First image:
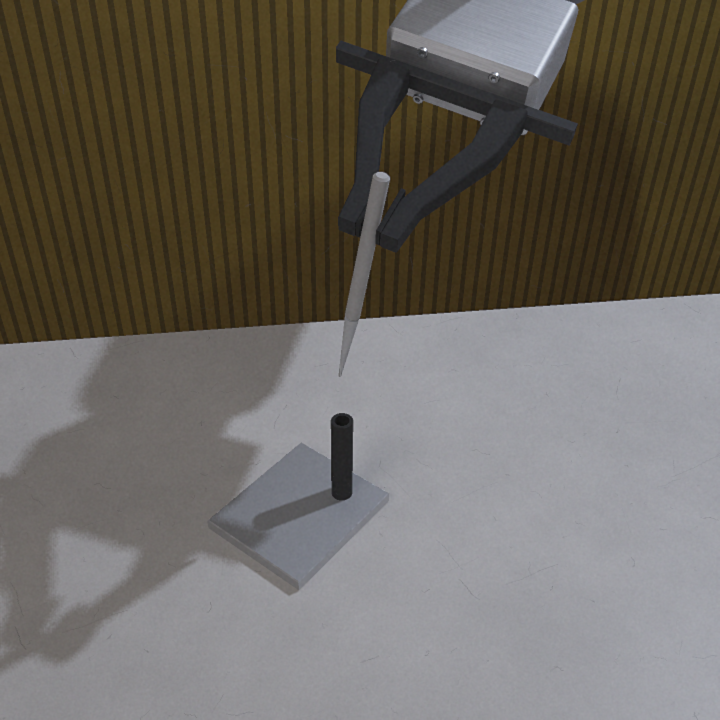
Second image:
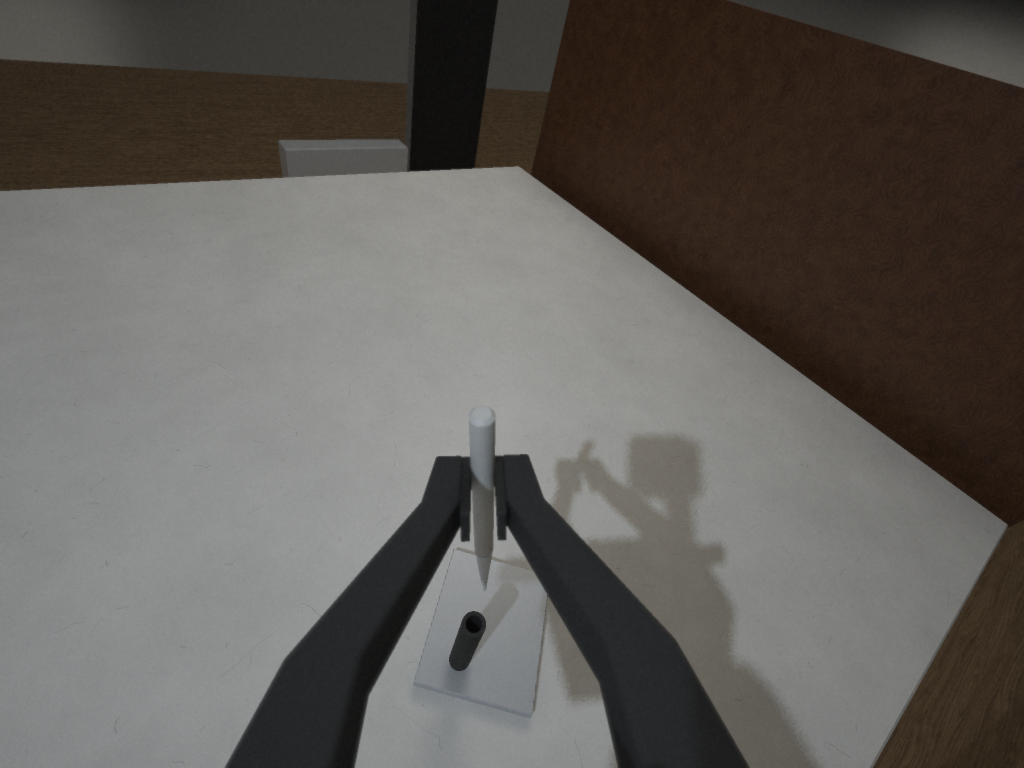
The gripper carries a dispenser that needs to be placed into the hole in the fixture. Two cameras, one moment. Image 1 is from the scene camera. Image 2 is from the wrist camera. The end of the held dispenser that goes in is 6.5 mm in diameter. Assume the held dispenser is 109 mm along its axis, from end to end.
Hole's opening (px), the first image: [342, 420]
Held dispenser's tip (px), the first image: [339, 376]
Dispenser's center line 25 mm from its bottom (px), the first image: [348, 336]
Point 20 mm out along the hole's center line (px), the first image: [342, 390]
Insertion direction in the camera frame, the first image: [-0.01, 0.78, 0.63]
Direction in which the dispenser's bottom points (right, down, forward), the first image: [-0.16, 0.72, 0.67]
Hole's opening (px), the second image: [473, 624]
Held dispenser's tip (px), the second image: [484, 589]
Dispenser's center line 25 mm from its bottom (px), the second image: [484, 563]
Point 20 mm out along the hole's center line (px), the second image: [480, 607]
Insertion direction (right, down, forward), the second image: [-0.20, 0.70, 0.68]
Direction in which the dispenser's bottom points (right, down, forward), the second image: [-0.04, 0.71, 0.71]
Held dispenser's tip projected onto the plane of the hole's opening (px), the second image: [473, 617]
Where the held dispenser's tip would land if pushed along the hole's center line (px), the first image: [339, 424]
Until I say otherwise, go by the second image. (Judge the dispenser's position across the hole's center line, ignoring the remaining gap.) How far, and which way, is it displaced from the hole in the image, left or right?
1 mm left
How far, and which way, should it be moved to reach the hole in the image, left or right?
1 mm right
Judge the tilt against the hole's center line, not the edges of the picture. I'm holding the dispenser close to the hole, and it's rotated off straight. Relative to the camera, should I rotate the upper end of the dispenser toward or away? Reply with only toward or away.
away
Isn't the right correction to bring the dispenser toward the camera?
Yes
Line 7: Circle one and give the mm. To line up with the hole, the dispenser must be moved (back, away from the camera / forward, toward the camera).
Forward, toward the camera, 3 mm
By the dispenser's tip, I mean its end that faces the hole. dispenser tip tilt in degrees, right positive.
9
